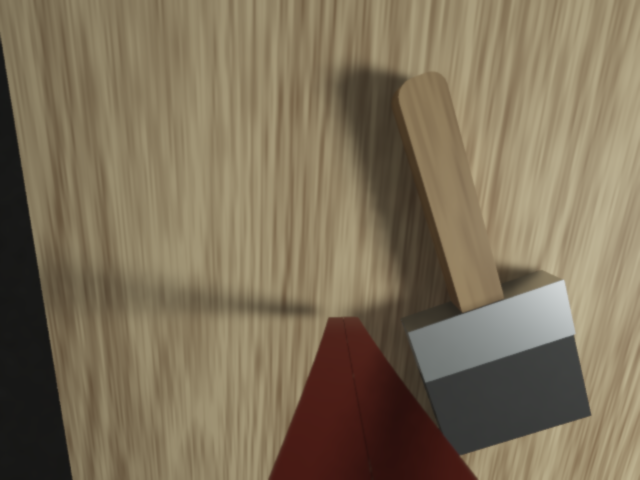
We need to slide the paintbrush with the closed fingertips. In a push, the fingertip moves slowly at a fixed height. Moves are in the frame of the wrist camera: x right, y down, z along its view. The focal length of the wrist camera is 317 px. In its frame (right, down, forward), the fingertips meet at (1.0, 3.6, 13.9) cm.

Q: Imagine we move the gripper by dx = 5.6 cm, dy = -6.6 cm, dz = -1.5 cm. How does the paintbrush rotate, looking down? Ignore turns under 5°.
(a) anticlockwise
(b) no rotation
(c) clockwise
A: c

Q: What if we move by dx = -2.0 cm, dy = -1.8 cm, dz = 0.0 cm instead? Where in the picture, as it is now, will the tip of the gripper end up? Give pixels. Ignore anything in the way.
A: (297, 280)
